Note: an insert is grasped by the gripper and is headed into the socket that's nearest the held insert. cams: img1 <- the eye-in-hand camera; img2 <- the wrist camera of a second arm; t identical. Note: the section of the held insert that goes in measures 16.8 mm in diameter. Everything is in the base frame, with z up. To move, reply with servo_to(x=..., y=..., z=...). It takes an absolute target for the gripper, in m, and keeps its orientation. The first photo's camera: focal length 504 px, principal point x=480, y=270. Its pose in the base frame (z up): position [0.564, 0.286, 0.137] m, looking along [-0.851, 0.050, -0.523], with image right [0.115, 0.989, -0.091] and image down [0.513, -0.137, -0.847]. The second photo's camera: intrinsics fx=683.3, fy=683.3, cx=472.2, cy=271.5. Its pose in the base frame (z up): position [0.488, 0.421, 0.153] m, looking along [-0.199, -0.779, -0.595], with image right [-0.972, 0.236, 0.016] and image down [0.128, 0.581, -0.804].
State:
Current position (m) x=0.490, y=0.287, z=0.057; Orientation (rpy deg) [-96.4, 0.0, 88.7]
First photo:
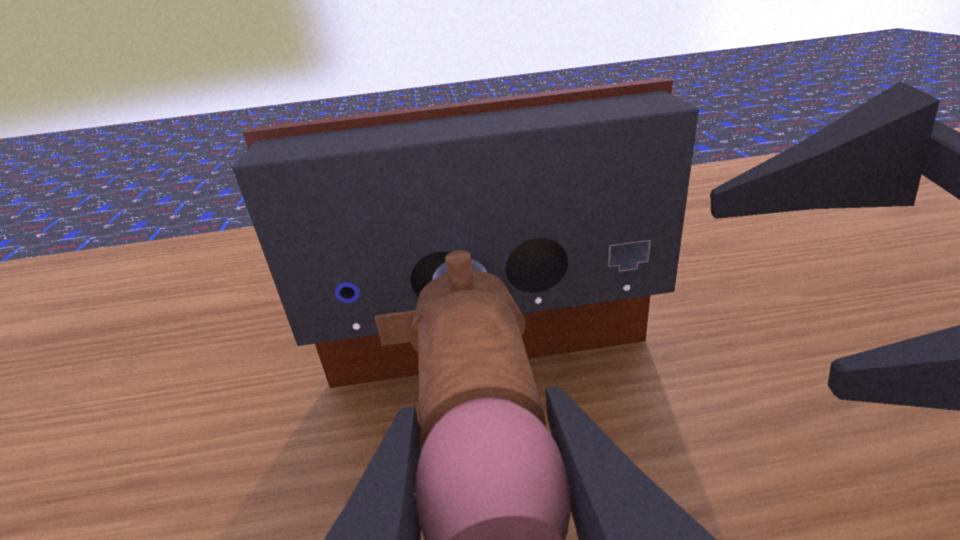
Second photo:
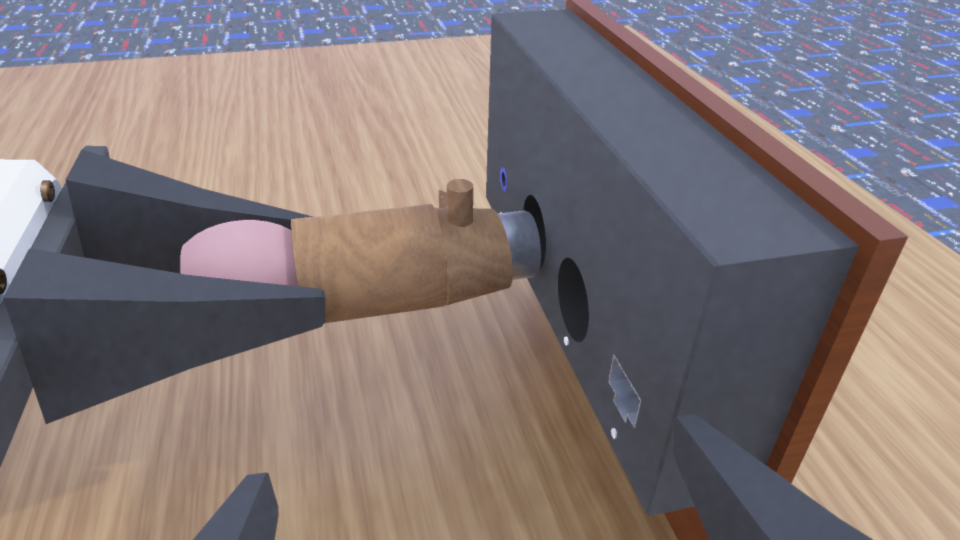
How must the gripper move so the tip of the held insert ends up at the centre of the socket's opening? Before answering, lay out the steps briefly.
Now at x=0.490, y=0.287, z=0.057
Move by x=-0.002, y=-0.005, z=0.000
x: 0.490 - 0.002 = 0.488
y: 0.287 - 0.005 = 0.282
z: 0.057 + 0.000 = 0.057
=> servo_to(x=0.488, y=0.282, z=0.057)
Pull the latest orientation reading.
[-96.4, 0.0, 88.7]
